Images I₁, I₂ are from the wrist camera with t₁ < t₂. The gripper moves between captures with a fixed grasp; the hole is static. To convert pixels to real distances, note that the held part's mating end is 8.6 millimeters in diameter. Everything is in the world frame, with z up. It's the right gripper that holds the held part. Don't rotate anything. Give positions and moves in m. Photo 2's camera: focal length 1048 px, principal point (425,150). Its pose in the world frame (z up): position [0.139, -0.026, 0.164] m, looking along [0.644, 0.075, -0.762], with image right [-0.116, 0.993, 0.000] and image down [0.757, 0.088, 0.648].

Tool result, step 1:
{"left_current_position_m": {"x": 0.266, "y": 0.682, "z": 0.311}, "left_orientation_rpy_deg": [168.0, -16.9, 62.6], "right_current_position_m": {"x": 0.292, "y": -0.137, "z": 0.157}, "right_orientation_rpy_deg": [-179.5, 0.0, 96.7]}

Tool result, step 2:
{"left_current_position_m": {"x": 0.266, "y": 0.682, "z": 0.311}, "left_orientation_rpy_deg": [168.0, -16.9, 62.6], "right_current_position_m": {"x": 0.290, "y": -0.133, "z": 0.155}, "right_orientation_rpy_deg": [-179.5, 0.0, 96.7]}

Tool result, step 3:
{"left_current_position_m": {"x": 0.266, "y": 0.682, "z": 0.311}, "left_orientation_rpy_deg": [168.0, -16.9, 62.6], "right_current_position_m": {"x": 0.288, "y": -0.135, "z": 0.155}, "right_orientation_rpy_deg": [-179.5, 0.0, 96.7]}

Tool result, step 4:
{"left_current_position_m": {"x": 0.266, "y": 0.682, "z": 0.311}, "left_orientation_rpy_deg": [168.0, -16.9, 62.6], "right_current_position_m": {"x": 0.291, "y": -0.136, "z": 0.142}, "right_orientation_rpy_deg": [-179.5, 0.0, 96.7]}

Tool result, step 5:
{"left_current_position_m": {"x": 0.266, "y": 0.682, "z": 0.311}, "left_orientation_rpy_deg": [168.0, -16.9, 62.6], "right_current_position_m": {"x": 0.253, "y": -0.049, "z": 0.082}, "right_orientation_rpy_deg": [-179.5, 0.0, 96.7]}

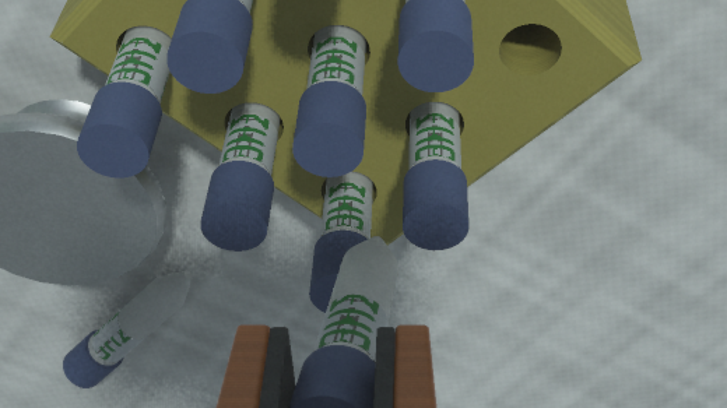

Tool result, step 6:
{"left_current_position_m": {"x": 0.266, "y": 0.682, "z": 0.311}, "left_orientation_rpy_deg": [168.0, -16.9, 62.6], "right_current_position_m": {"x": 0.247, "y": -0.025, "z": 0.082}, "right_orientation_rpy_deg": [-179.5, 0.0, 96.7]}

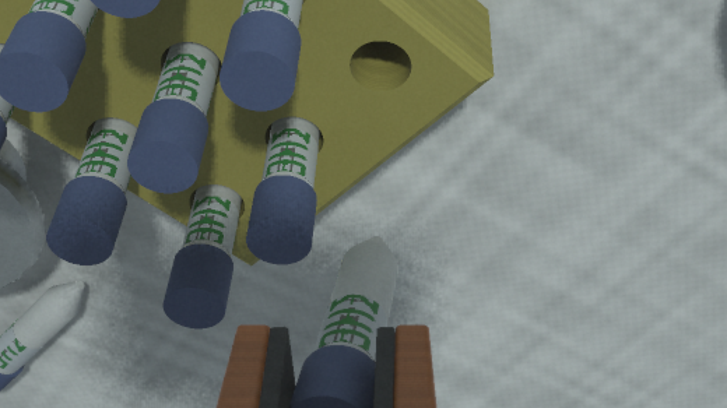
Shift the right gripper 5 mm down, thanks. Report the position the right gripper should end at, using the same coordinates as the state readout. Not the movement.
{"x": 0.247, "y": -0.025, "z": 0.077}
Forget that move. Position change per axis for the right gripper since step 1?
{"x": -0.045, "y": 0.112, "z": -0.075}
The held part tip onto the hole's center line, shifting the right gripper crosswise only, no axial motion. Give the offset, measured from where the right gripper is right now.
{"x": -0.015, "y": -0.002, "z": 0.000}
